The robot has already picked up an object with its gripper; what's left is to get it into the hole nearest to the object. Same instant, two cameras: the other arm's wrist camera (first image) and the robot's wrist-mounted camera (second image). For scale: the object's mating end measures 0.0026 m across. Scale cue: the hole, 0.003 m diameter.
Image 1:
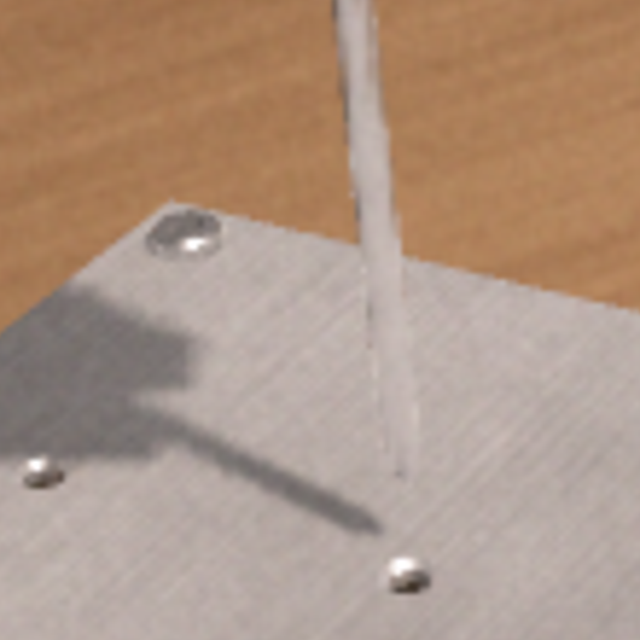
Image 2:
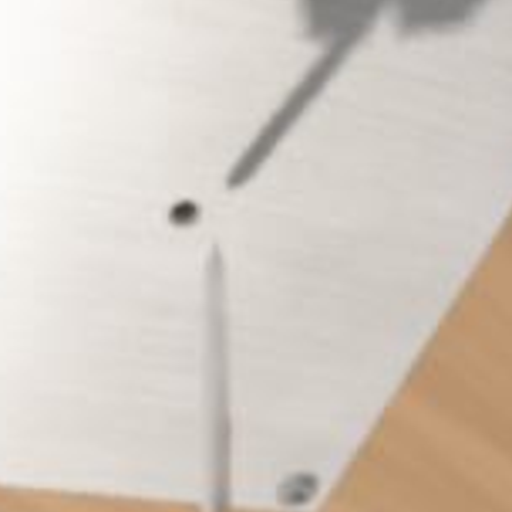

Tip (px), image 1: (406, 488)
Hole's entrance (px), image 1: (408, 576)
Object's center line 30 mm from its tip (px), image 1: (366, 126)
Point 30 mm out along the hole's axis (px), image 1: (372, 187)
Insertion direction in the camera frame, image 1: [0.04, 0.86, 0.51]
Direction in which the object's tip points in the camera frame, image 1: [0.04, 0.78, 0.62]
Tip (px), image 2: (214, 242)
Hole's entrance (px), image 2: (185, 214)
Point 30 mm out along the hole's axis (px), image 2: (224, 422)
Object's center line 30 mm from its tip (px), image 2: (216, 471)
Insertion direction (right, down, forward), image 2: [-0.13, -0.80, 0.59]
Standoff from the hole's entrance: 5.5 mm
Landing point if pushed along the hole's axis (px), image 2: (207, 210)
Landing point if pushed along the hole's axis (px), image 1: (412, 555)
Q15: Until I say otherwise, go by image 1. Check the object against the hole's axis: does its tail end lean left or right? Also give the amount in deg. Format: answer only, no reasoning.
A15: Left, 1°
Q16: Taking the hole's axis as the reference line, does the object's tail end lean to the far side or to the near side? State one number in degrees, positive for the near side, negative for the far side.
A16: 8
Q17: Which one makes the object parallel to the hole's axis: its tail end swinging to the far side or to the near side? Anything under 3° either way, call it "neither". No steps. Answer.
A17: Far side
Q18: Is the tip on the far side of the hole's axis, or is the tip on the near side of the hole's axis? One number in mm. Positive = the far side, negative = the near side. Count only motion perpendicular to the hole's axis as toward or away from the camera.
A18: 2.5
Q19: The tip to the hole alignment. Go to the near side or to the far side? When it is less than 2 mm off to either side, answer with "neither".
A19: Near side
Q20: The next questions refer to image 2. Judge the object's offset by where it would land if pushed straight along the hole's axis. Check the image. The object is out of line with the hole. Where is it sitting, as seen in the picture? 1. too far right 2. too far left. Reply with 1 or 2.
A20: 1
